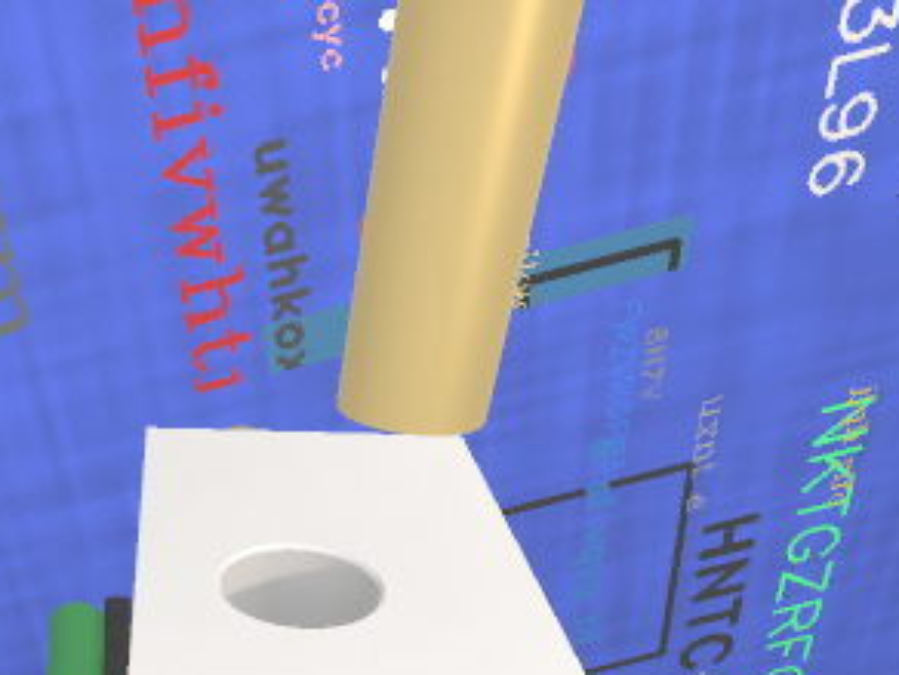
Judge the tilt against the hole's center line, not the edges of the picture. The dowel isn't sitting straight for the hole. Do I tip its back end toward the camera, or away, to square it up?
Toward

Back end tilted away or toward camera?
away

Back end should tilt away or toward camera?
toward

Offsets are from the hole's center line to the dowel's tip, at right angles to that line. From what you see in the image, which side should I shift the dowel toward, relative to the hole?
The left
